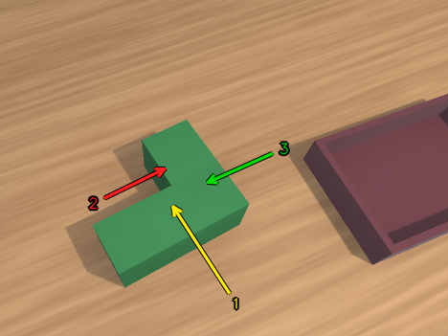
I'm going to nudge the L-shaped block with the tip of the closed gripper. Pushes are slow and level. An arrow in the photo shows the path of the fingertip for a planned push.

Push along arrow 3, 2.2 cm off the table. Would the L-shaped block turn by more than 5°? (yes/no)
no
